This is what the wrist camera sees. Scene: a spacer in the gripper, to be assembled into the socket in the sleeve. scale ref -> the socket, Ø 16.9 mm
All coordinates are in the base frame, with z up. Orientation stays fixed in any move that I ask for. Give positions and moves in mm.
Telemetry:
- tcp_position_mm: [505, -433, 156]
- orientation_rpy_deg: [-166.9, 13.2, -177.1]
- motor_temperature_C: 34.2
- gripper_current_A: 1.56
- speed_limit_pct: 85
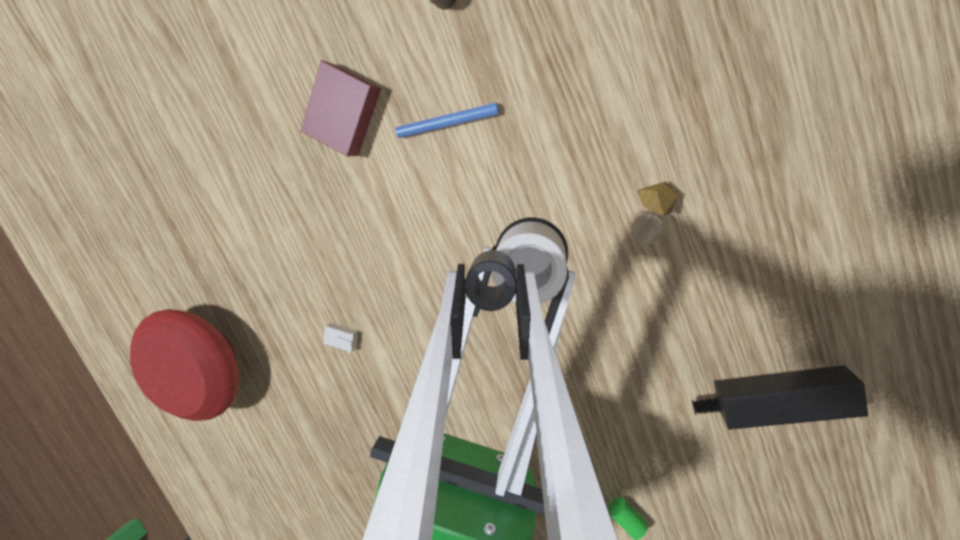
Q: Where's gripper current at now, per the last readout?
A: 1.56 A

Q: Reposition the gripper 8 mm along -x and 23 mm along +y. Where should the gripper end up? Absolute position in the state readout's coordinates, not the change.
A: [497, -410, 156]
